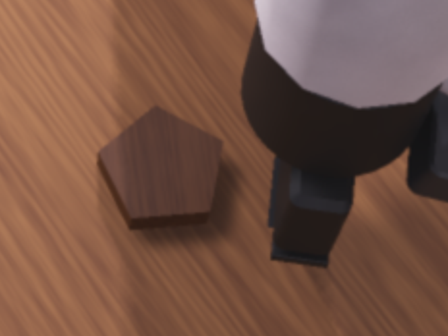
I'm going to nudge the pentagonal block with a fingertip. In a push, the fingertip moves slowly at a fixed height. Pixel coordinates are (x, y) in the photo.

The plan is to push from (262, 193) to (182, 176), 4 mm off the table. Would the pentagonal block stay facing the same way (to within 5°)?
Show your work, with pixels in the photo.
In the photo, it goes mostly left.
The center of mass is at (162, 171).
The push's line passes through the center of mass.
Pushing left, through the center of mass, slides it with almost no turn.
Answer: Yes.
